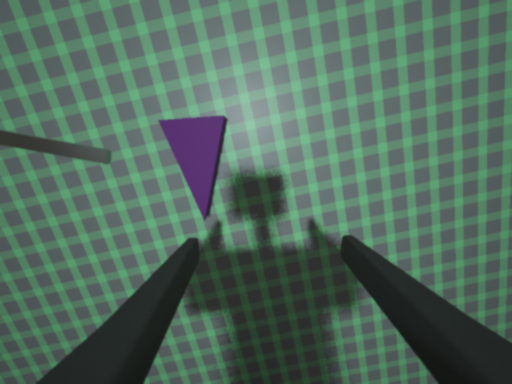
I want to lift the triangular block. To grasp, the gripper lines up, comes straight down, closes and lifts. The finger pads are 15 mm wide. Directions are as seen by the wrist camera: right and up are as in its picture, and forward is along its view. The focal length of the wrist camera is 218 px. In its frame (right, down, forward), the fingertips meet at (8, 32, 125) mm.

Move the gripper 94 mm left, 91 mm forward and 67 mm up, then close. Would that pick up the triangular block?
No
